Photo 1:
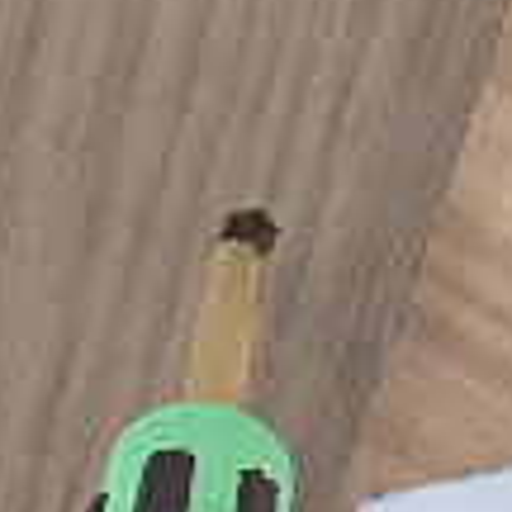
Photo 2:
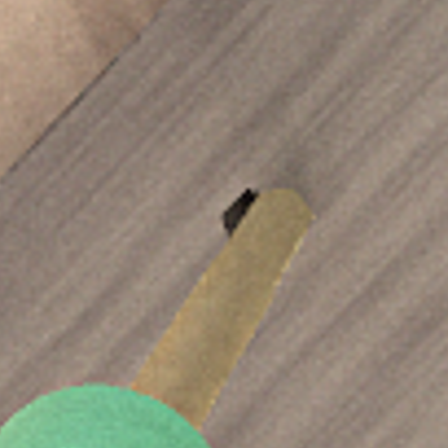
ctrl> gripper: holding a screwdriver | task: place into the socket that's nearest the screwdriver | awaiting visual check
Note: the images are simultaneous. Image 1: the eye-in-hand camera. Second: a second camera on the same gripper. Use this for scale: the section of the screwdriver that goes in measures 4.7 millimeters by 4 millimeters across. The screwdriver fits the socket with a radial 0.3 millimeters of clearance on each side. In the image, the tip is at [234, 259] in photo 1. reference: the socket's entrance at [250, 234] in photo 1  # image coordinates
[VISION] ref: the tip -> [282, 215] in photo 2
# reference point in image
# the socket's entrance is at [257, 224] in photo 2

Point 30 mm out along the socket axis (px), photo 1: [225, 422]
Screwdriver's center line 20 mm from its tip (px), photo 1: [216, 378]
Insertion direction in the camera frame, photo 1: [-0.07, -0.42, 0.90]
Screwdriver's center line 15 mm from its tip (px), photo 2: [216, 322]
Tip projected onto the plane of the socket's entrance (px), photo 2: [286, 208]
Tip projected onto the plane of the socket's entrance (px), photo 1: [235, 254]
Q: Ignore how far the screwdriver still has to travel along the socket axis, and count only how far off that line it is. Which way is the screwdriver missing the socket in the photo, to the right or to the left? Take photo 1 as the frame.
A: It's missing it to the left.
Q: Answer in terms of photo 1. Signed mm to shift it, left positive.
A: -1.0 mm
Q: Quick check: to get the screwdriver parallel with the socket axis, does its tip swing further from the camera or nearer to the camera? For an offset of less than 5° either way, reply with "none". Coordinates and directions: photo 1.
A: none
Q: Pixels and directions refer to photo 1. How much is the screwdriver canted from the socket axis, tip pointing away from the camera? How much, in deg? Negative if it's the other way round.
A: 0.8
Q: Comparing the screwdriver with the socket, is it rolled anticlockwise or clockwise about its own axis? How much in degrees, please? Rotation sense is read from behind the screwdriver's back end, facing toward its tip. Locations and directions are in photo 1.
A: 19.8° anticlockwise
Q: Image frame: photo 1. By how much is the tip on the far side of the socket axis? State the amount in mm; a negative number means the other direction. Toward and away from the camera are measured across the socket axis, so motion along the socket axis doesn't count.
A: 2.2
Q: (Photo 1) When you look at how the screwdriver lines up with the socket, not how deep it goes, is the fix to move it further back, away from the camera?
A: No
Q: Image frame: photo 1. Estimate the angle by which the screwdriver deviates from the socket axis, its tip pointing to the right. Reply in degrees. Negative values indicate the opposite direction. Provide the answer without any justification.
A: 0.5
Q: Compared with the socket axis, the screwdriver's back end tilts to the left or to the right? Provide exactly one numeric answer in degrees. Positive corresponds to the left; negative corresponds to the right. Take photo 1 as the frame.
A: 0.5
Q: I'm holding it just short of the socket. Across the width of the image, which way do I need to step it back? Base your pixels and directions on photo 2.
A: To the left.
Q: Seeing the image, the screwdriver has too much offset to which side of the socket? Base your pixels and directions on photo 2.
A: The right
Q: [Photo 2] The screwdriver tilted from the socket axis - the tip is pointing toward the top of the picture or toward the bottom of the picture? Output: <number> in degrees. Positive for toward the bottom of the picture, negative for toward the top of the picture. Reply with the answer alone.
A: -0.9
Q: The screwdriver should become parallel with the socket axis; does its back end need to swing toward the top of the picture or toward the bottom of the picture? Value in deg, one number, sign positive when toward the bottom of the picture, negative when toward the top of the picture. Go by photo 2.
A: -0.9
